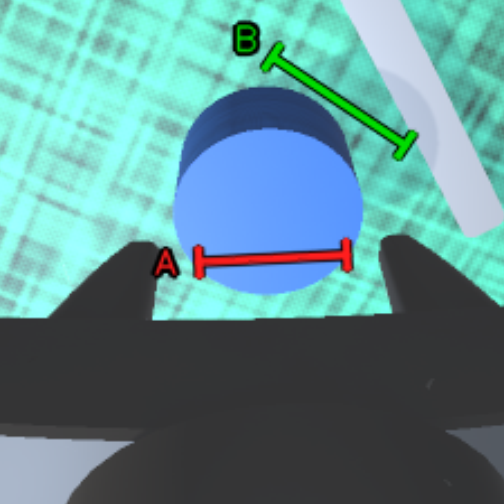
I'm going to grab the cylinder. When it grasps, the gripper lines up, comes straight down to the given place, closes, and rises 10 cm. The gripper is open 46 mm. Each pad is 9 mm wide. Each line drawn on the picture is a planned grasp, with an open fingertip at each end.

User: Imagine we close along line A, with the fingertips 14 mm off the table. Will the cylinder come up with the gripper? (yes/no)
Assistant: no
